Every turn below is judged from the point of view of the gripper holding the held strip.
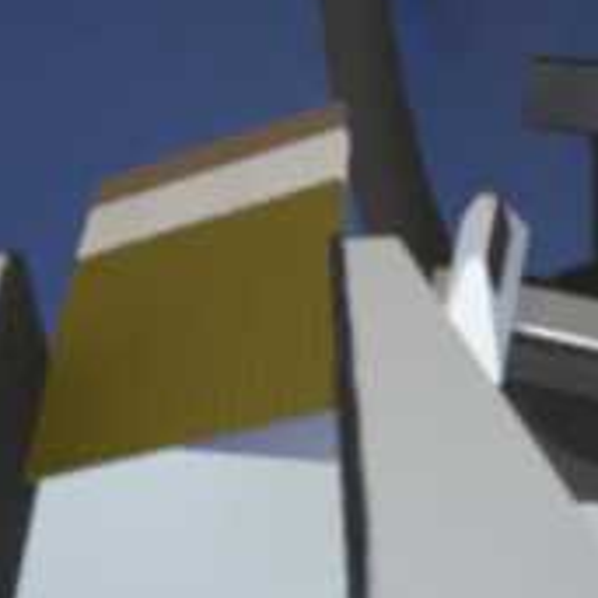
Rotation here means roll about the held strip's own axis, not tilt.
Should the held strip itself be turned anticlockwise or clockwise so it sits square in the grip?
Clockwise
